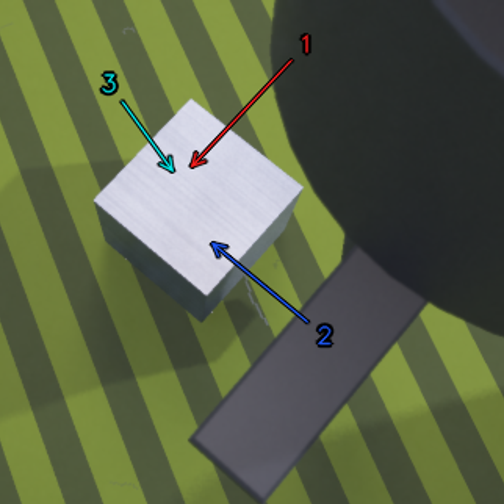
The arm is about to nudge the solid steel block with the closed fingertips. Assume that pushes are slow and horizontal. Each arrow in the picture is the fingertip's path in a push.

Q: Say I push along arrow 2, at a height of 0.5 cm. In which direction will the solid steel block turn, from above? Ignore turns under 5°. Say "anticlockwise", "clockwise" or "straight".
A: straight
